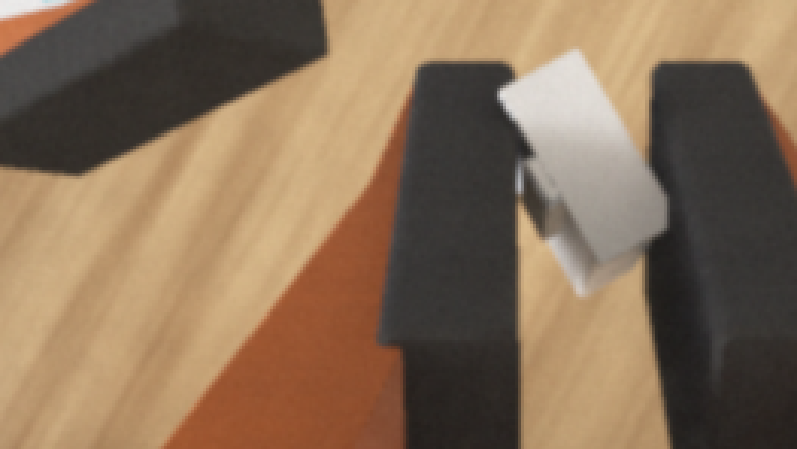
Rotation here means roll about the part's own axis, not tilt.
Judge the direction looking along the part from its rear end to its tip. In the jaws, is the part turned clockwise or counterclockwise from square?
Counterclockwise
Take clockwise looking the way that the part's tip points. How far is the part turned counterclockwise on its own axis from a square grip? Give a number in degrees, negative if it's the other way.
29.4
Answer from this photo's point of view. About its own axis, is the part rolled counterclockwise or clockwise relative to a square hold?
Counterclockwise
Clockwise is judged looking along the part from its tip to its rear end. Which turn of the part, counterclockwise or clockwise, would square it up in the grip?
Counterclockwise
